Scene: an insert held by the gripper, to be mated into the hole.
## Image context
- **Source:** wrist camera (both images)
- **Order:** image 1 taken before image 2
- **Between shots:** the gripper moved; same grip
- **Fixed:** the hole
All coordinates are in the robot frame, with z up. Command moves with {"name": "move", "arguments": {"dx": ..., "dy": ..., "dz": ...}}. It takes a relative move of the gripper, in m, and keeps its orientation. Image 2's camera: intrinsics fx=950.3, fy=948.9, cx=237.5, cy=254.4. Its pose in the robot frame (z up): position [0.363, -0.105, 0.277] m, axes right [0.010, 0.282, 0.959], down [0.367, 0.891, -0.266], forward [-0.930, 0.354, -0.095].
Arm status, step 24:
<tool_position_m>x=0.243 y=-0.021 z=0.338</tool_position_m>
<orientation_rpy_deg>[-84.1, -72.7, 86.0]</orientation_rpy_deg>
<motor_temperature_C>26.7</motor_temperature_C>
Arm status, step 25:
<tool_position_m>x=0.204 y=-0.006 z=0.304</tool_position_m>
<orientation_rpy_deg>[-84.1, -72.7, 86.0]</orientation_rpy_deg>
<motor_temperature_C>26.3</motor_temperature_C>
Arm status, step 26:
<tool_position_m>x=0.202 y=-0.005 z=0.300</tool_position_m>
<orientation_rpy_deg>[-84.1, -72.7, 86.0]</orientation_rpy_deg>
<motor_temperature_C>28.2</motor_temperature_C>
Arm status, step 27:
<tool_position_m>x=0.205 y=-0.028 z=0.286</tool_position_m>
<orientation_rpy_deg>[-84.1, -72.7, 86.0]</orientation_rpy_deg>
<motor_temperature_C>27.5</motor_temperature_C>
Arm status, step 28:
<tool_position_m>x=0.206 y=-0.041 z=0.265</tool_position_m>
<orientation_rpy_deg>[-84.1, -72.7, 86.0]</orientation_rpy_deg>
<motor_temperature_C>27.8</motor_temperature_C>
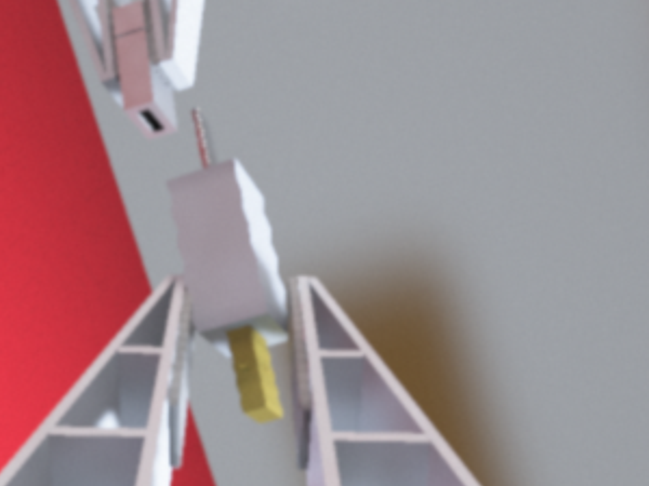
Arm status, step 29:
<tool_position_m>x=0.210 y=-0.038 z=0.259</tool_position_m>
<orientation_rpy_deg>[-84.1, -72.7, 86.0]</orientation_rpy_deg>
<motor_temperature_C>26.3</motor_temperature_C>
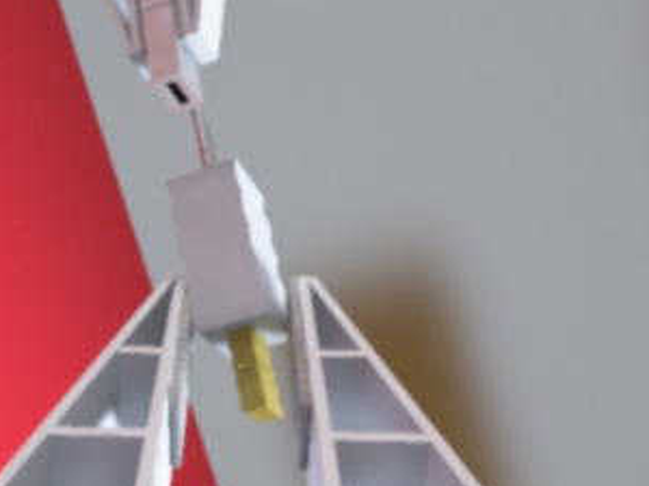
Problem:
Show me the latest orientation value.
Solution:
[-84.1, -72.7, 86.0]
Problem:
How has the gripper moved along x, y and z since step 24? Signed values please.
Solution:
x=-0.033 y=-0.017 z=-0.079
